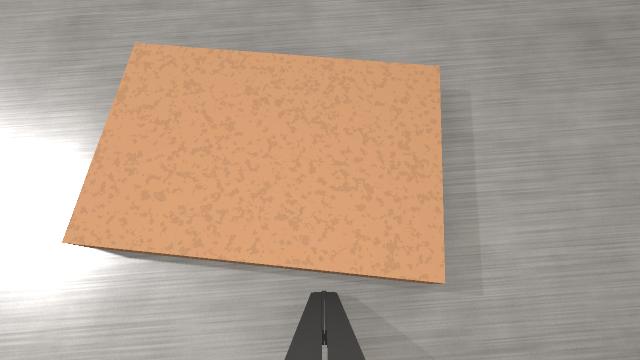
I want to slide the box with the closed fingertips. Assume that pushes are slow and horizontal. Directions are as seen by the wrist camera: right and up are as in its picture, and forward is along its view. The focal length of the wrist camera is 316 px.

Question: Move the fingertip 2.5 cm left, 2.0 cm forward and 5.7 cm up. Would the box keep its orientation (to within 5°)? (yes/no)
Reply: yes

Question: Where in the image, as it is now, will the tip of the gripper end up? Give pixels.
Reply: [282, 190]

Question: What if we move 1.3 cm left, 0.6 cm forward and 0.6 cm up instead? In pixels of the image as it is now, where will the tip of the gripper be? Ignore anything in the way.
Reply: [299, 282]
